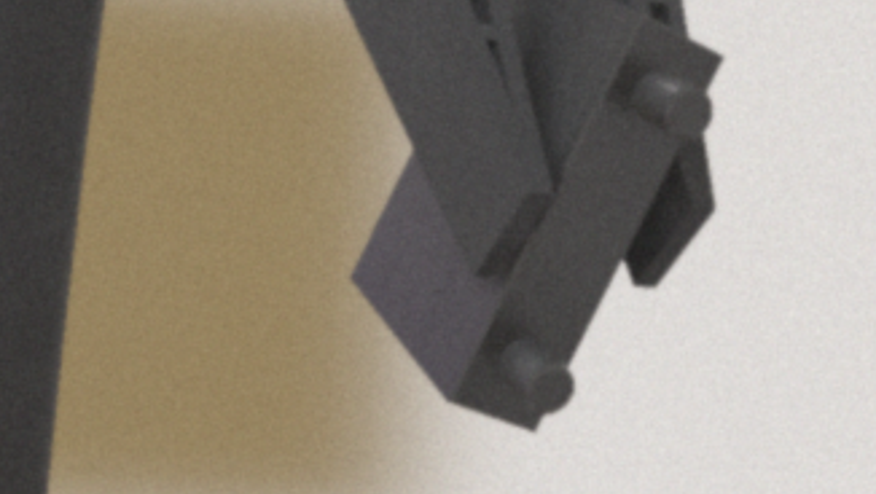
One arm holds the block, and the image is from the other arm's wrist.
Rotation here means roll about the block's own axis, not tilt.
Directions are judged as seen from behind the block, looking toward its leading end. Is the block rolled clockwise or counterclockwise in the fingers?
counterclockwise
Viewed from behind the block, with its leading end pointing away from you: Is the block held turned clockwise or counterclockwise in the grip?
counterclockwise
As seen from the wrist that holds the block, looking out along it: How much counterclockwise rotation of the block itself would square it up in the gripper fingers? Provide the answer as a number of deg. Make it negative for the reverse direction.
-16
